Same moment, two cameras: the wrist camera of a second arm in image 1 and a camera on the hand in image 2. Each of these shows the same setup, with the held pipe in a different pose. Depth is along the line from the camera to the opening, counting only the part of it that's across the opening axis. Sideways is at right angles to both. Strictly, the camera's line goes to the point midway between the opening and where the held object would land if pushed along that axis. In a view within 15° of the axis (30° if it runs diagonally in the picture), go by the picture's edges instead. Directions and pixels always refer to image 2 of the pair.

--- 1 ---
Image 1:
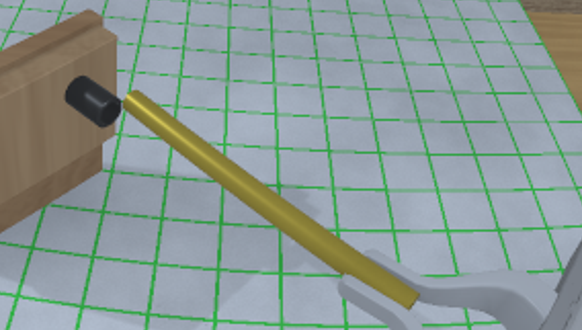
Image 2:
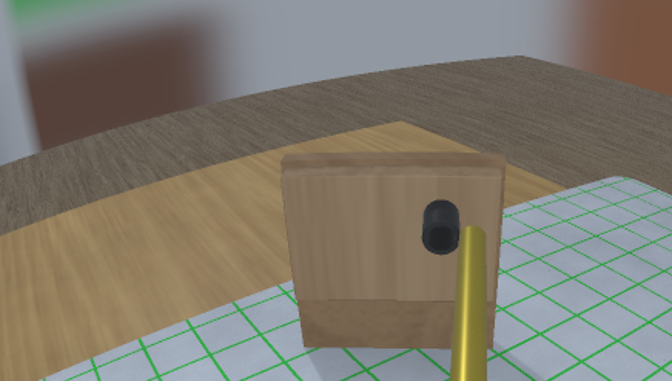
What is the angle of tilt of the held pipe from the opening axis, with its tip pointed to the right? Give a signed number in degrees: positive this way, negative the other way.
3
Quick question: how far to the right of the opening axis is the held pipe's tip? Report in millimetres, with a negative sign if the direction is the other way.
9.6
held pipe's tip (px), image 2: [472, 237]
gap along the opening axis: 0.4 mm

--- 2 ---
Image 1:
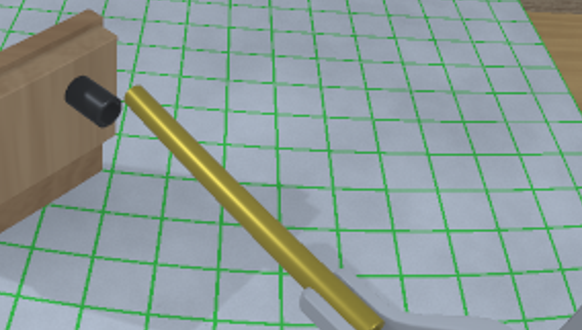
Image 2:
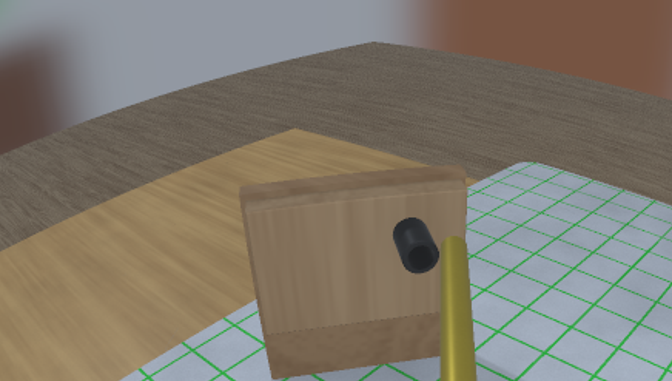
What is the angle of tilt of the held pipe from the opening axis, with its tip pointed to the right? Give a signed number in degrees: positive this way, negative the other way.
12
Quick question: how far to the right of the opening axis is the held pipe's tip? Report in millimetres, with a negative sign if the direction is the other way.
10.4
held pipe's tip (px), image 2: [453, 247]
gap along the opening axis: 1.1 mm

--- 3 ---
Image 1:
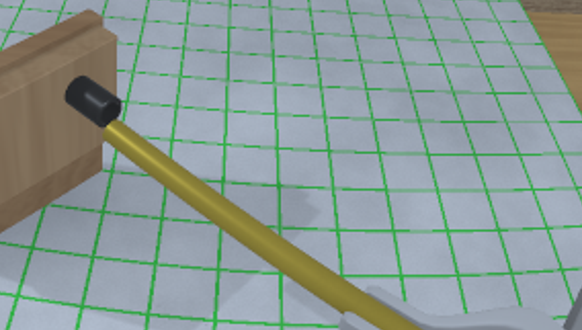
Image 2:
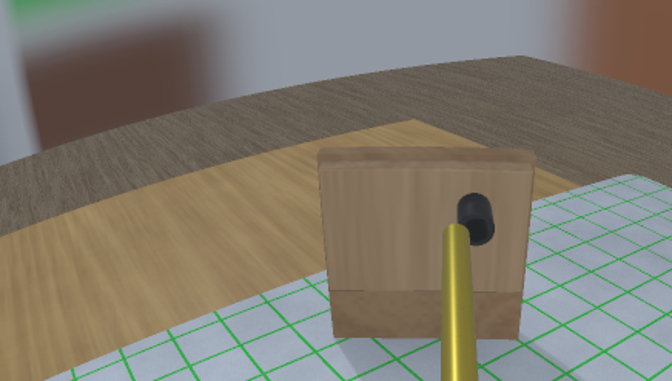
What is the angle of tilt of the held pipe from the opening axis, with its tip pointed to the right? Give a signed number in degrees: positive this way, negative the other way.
1
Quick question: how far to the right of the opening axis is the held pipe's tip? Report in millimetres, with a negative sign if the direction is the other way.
-6.4
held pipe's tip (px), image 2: [455, 235]
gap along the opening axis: 8.0 mm

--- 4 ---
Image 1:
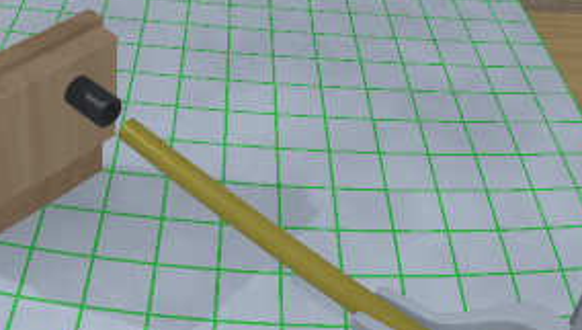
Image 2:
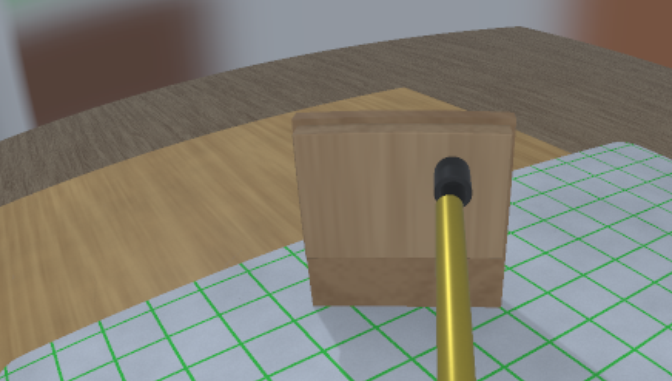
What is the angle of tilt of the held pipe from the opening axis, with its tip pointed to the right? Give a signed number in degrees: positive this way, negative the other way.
0
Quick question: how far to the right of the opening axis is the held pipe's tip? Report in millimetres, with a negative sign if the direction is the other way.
-1.3
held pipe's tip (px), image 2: [449, 206]
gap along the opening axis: 9.5 mm

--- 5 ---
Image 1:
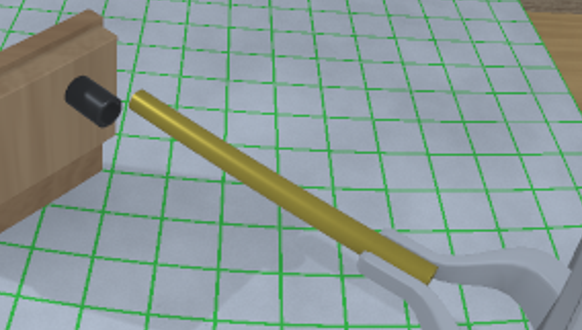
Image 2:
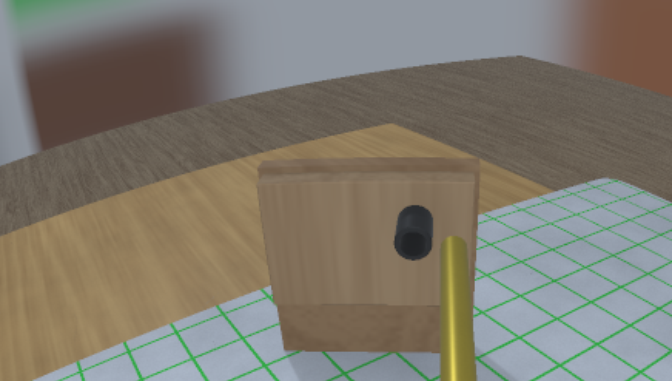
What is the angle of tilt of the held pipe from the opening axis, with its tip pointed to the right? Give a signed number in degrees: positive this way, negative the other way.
0
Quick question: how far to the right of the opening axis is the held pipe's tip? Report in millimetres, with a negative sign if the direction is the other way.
12.5
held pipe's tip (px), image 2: [453, 247]
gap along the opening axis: 0.4 mm

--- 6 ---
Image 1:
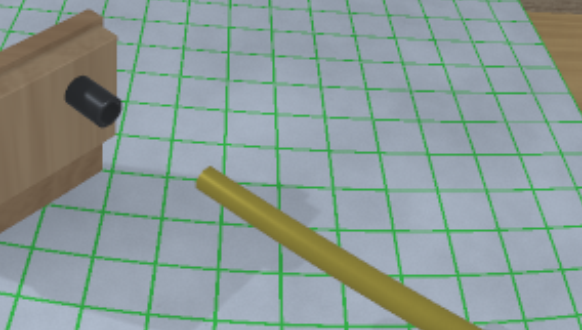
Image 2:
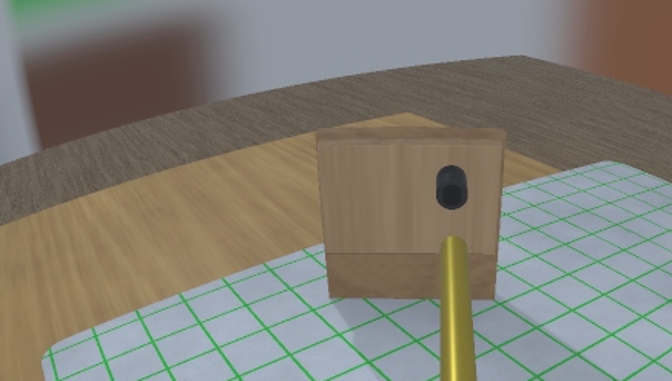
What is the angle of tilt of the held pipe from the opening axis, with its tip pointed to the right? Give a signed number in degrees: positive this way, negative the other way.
0
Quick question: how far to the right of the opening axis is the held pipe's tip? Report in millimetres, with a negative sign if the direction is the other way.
0.0
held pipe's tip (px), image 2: [453, 247]
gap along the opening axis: 41.8 mm
